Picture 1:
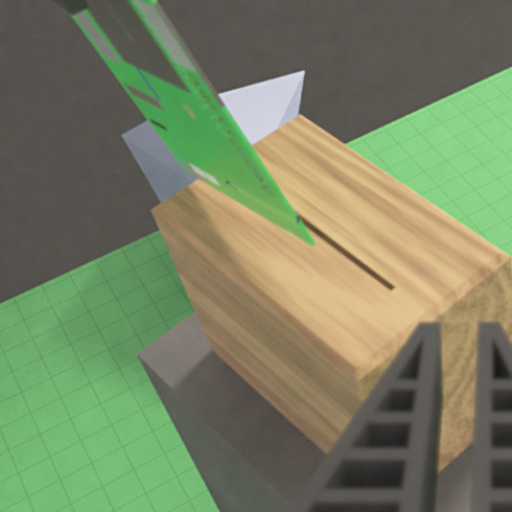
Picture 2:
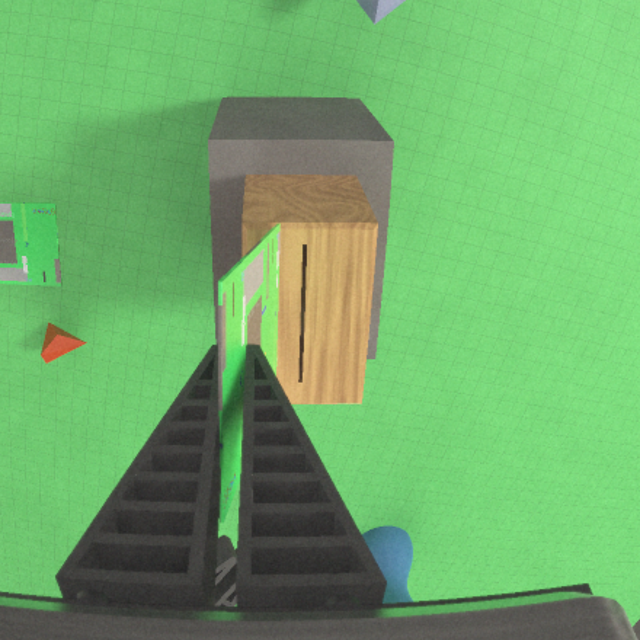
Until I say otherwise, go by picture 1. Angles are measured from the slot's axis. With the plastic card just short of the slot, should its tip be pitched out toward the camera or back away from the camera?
Back away from the camera

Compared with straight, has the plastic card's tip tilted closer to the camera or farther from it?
Closer to the camera.

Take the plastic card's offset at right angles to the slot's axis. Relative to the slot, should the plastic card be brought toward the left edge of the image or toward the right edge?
It should be brought toward the right edge.

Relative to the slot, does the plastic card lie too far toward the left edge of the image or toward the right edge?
It lies too far toward the left edge.

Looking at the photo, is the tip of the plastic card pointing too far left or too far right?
It's pointing too far right.
